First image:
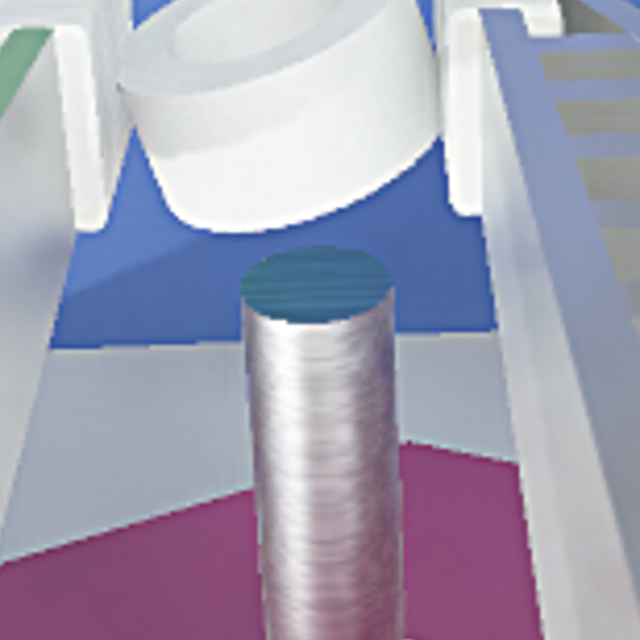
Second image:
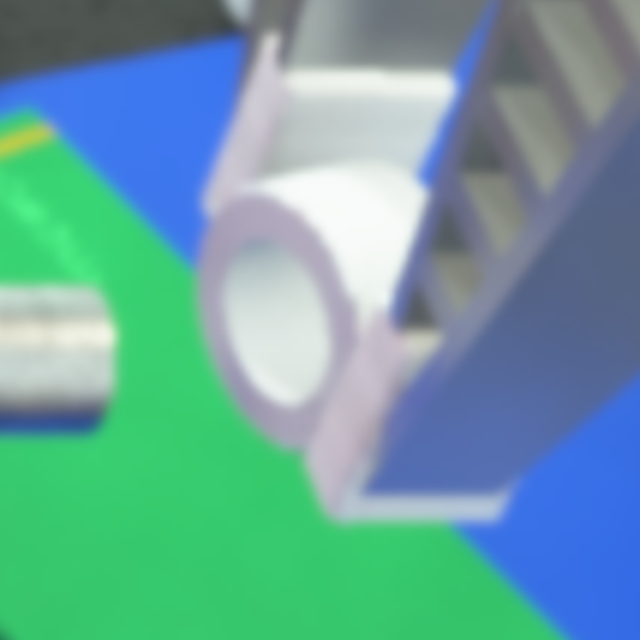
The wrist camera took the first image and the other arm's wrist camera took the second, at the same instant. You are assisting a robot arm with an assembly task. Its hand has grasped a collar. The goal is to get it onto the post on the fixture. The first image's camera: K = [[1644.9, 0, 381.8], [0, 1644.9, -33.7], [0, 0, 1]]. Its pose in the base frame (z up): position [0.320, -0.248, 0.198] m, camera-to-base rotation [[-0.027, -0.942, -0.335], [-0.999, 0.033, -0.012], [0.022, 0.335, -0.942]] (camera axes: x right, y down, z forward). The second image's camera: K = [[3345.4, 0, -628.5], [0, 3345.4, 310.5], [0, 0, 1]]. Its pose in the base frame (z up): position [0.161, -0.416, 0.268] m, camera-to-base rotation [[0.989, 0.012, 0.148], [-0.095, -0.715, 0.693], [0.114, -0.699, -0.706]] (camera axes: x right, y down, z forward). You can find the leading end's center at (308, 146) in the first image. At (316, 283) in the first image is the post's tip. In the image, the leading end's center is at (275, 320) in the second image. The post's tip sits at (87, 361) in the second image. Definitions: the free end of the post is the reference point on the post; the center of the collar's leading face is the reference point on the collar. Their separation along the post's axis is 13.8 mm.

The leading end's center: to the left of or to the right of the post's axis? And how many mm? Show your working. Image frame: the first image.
Leading end at (308, 146), post at (316, 283)
Gap along the axis ≈ 13.8 mm
Pushed straight on, it lands at (318, 317)
Its miss has a component of 0.3 px right
Scale that way ≈ 13.42 px/mm
Offset = 0.3 / 13.42 = 0.0 mm
So: 0.0 mm
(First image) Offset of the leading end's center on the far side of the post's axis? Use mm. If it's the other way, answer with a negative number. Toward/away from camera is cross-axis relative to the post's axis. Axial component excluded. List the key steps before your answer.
The first image: leading end at (308, 146), post at (316, 283)
The second image: leading end at (275, 320), post at (87, 361)
Let g be the gap along the axis, d the offset away from the first image's camera, and s the offset to the right in the first image
s ≈ 0.0 mm
In the first image it looks 9.5 mm out along the axis: 0.86 g + 0.51 d = 9.5
In the second image it looks 14.2 mm out along the axis: 0.93 g - 0.27 d + 0.23 s = 14.2
Solving: g = 13.9 mm, d = -4.8 mm
So: -4.8
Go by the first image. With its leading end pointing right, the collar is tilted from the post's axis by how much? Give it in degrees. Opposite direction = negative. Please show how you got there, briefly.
Leading end at (308, 146)
10 mm back along its center line: (260, 22)
If it were straight, that would be at (301, 14)
The difference has a component of 41.3 px left
At about 14.66 px/mm, that's 41.3 / 14.66 = 2.8 mm
Its tail end leans asin(2.8 / 10) = 16° that way, so its leading end points right
So: +16
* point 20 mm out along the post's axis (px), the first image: (302, 39)
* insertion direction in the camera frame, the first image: [0.04, 0.94, 0.34]
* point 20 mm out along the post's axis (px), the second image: (329, 362)
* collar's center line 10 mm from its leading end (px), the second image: (381, 293)
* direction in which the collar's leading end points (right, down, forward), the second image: [-0.92, 0.21, -0.32]
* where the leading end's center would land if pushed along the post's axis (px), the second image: (104, 319)
